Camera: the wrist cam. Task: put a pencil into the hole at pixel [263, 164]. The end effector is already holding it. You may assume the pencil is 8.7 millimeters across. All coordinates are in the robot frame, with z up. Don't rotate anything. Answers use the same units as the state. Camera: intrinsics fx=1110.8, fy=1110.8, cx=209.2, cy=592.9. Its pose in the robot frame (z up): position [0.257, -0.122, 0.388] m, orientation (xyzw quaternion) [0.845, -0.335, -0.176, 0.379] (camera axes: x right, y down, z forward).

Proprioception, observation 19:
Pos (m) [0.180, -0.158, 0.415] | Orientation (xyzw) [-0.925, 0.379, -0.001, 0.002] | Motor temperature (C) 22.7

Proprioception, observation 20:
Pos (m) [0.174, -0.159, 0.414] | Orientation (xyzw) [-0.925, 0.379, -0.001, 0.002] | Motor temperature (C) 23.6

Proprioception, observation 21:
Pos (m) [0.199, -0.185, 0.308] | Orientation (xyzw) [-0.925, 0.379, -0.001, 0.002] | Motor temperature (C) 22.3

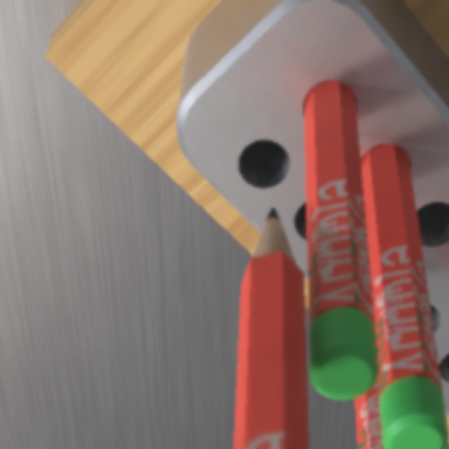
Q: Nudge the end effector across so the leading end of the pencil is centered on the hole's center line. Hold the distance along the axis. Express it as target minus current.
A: [-0.009, -0.007, 0.000]
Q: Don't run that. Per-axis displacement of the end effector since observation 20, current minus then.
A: [0.025, -0.026, -0.106]
